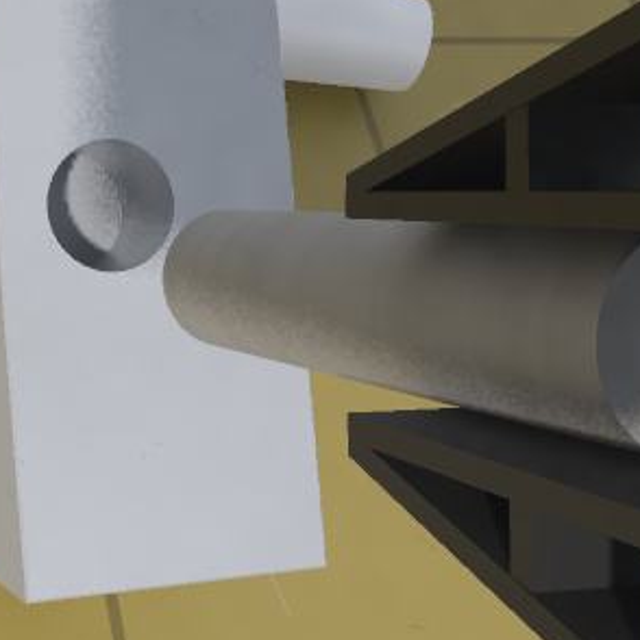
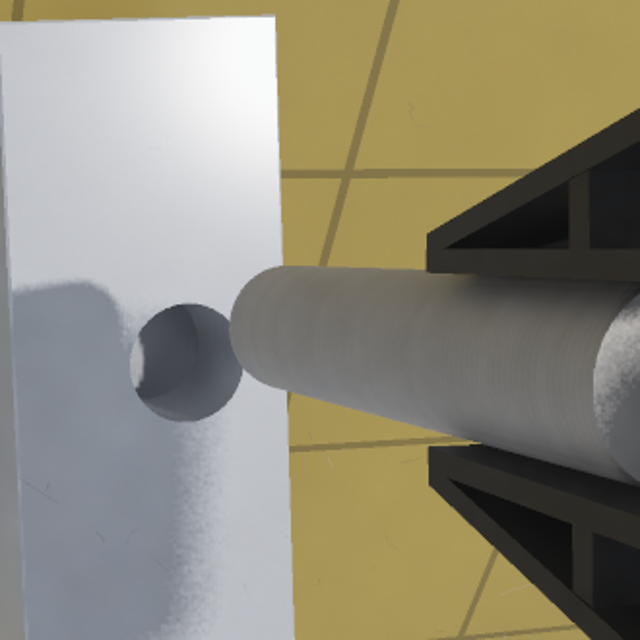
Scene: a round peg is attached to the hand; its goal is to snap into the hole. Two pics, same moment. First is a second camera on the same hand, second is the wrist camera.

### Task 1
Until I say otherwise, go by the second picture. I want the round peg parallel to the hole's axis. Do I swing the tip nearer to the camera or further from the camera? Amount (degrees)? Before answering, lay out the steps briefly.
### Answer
If it were straight, the round peg would be seen about 26° from end-on
It's seen about 25° from end-on
Its back end leans 26 - 25 = 1° nearer to the camera, so its tip points further from the camera
Final answer: 1° nearer
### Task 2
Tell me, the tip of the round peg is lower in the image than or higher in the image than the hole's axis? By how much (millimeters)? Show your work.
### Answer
Tip at (287, 327), hole at (187, 363)
Gap along the axis ≈ 27.1 mm
Pushed straight in, it lands at (187, 297)
Its miss has a component of 61.3 px toward the top of the picture
Scale that way ≈ 8.49 px/mm
Offset = 61.3 / 8.49 = 7.2 mm
Final answer: 7.2 mm higher
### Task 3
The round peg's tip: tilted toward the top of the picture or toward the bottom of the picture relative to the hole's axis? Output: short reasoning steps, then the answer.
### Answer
Tip at (287, 327)
30 mm back along its center line: (465, 353)
If it were straight, that would be at (468, 379)
The difference has a component of 23.6 px toward the top of the picture
At about 13.96 px/mm, that's 23.6 / 13.96 = 1.7 mm
Its back end leans asin(1.7 / 30) = 3° that way, so its tip points toward the bottom of the picture
Final answer: Down
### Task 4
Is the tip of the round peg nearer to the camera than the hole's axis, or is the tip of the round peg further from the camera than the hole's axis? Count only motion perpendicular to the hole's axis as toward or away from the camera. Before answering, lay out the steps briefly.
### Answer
The second picture: tip at (287, 327), hole at (187, 363)
The first picture: tip at (227, 277), hole at (111, 205)
Let g be the gap along the axis, d the offset away from the second picture's camera, and s the offset downward in the second picture
s ≈ -7.2 mm
In the second picture it looks 7.3 mm out along the axis: 0.38 g + 0.92 d + 0.06 s = 7.3
In the first picture it looks 8.8 mm out along the axis: 0.36 g - 0.83 d + 0.44 s = 8.8
Solving: g = 27.0 mm, d = -2.7 mm
Final answer: Nearer
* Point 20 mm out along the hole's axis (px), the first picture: (189, 193)
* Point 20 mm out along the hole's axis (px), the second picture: (256, 393)
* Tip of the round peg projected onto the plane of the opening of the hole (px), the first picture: (113, 278)
